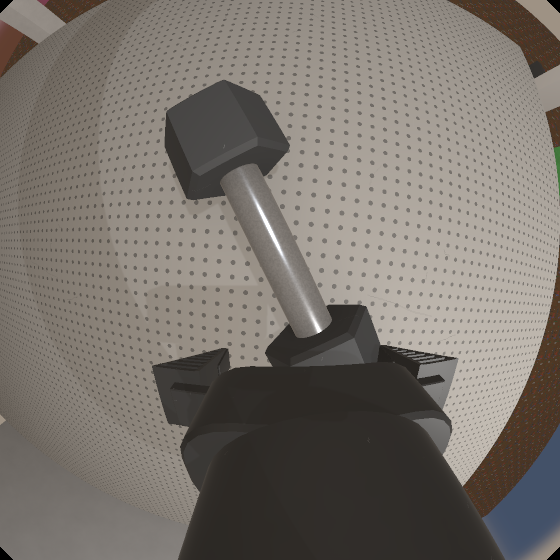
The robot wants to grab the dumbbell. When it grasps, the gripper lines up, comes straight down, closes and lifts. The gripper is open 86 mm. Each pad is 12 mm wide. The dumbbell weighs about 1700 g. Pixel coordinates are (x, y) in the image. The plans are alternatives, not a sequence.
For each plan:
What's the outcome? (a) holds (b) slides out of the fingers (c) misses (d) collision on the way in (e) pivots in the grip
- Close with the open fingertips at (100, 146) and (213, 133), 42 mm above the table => d
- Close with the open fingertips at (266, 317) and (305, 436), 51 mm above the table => b
